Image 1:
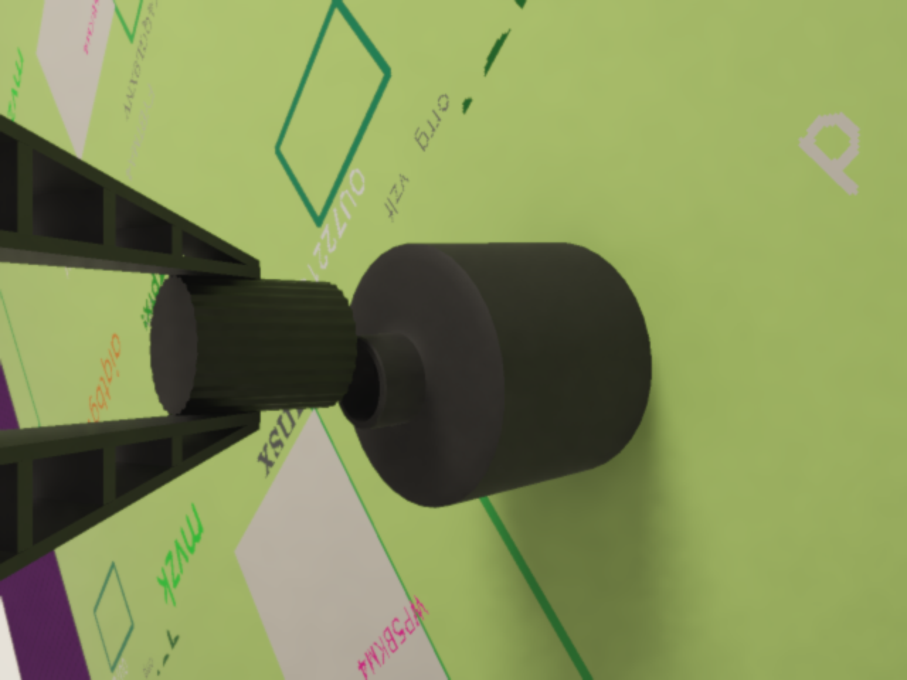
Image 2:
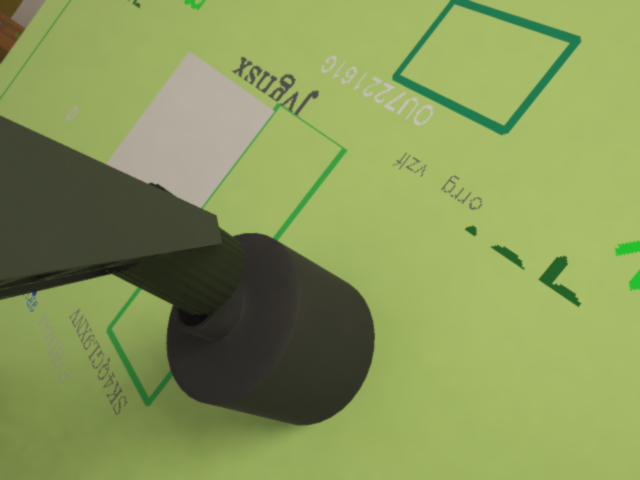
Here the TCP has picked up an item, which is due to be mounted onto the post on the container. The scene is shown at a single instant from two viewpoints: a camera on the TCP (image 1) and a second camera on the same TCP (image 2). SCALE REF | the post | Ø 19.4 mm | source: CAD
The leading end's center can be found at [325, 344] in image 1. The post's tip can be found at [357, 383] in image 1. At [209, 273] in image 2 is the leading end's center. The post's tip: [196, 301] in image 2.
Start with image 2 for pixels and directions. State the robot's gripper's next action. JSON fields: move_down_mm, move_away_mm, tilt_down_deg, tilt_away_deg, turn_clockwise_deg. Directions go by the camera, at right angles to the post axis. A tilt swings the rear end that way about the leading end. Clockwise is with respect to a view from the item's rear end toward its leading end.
{"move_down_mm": 9.1, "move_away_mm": 4.2, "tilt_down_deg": 4, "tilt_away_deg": 3, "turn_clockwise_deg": 0}
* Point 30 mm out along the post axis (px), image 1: [219, 400]
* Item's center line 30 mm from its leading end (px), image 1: [181, 345]
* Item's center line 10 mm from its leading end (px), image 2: [187, 260]
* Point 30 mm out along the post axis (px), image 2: [117, 268]
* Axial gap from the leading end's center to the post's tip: 0.0036 m
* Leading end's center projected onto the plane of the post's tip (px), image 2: [217, 277]
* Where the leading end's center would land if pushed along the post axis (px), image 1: [339, 343]
